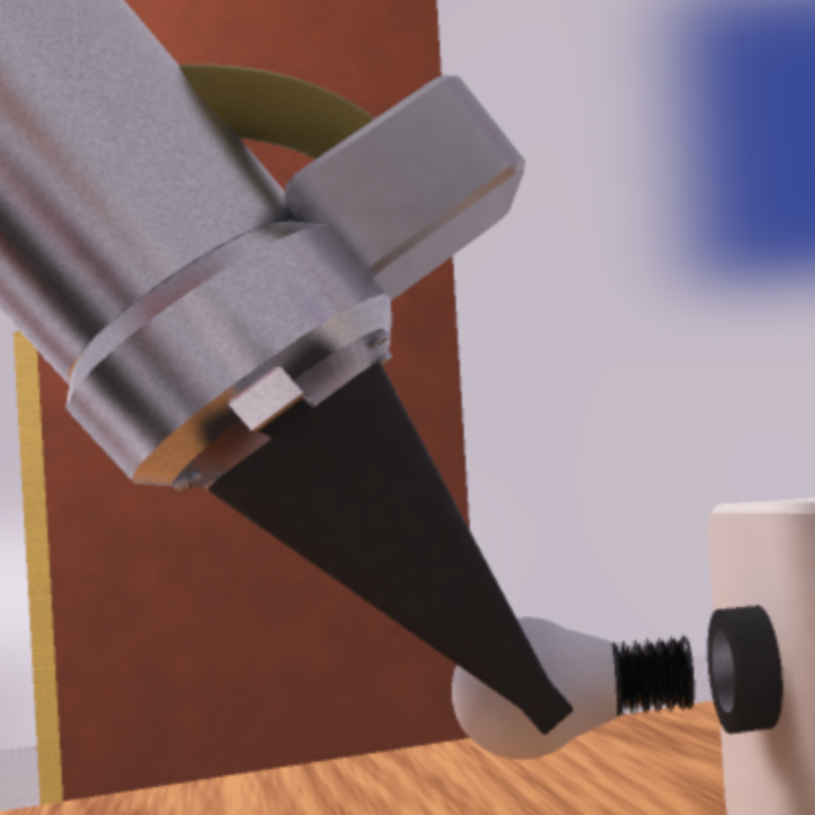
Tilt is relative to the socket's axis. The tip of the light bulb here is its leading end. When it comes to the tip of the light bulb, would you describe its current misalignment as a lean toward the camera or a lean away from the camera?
Toward
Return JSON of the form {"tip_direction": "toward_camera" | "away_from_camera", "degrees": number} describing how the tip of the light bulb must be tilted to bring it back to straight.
{"tip_direction": "away_from_camera", "degrees": 6.0}
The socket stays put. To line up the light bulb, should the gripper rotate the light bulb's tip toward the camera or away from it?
Rotate the tip 6.0° away from the camera.
